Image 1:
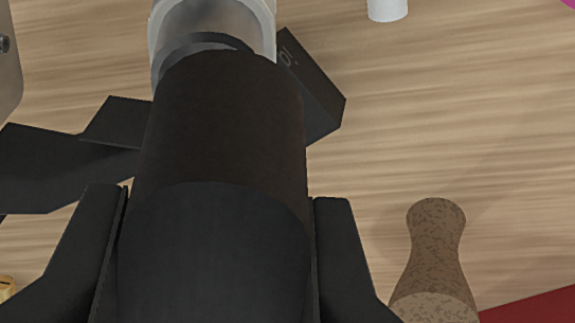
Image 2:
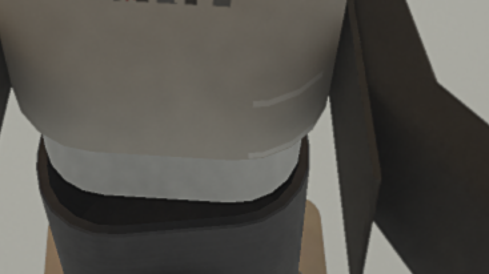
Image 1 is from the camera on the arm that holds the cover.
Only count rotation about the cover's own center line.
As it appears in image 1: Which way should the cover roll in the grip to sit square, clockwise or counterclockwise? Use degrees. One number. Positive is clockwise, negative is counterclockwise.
-3.1
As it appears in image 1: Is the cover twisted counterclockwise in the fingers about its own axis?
no
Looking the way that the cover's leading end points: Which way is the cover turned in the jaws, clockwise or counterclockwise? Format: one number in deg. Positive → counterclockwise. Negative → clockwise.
-3.1
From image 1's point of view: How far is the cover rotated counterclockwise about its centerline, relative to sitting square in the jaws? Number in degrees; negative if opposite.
-3.1
